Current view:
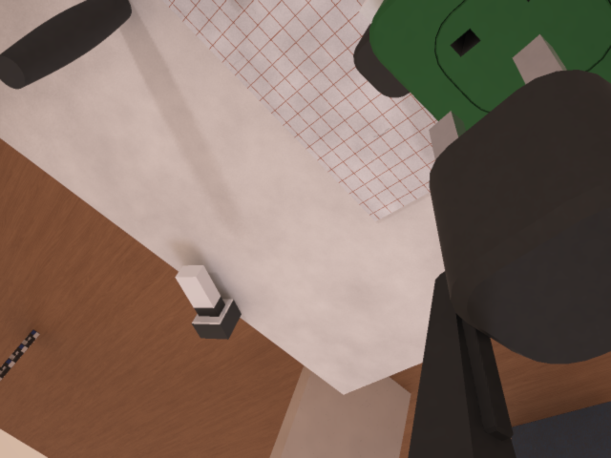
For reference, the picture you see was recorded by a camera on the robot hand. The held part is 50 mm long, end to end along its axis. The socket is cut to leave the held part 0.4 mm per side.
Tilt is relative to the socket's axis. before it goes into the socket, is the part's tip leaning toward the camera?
yes

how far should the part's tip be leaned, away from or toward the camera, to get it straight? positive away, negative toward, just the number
+4.9°

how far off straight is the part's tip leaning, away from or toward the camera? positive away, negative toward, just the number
-4.9°

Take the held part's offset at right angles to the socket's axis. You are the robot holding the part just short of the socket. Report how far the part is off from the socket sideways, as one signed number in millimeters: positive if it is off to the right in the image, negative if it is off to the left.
-0.6 mm

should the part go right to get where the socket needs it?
yes

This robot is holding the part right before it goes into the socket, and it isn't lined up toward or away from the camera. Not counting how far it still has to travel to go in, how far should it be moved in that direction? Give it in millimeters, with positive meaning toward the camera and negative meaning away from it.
-0.7 mm

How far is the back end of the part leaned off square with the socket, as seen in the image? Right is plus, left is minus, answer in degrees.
13.9°

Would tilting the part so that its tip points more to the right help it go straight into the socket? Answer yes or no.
yes
